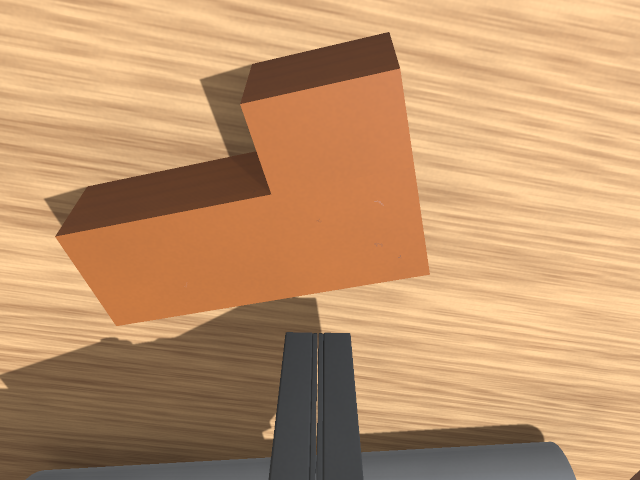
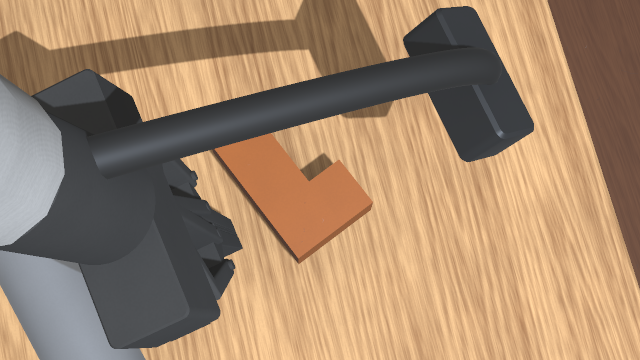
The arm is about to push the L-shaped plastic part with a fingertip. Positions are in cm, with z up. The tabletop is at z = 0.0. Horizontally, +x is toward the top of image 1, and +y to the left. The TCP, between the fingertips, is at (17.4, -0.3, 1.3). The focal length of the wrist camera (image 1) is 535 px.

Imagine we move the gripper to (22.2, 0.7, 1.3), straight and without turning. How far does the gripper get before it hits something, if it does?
About 1.5 cm

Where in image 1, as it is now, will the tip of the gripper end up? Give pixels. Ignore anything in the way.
(265, 193)

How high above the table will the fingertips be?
1.3 cm

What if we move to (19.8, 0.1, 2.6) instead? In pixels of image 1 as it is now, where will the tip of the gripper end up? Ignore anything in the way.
(295, 328)
